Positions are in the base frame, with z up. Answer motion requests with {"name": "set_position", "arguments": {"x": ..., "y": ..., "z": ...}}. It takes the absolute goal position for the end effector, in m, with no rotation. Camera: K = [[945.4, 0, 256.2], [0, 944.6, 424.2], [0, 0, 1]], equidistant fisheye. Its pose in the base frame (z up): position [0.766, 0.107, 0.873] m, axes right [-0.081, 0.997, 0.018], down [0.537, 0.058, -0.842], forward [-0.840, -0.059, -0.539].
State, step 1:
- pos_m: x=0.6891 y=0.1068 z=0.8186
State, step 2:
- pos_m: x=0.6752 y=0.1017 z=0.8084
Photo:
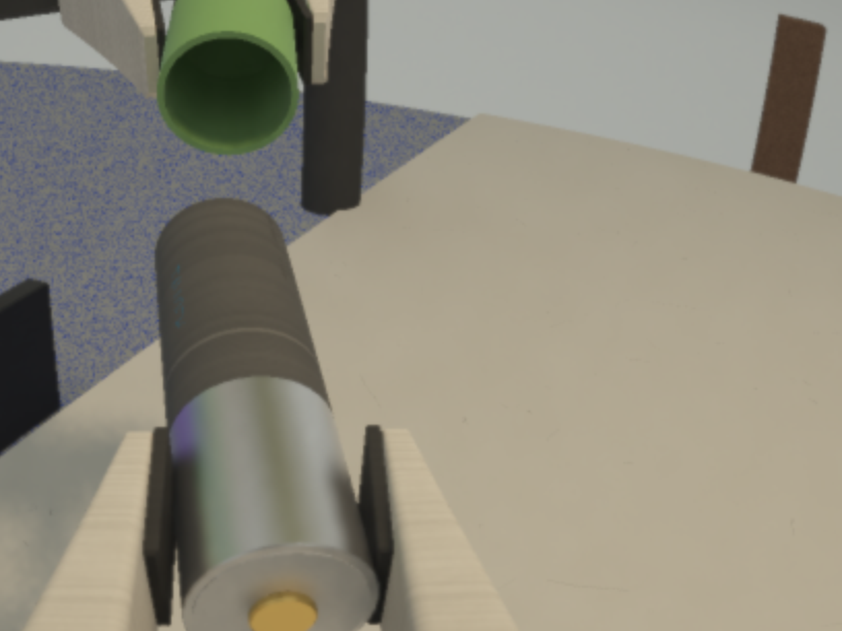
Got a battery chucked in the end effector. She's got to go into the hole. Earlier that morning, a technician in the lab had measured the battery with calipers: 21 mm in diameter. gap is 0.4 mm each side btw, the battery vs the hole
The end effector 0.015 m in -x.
{"name": "set_position", "arguments": {"x": 0.6602, "y": 0.1017, "z": 0.8084}}
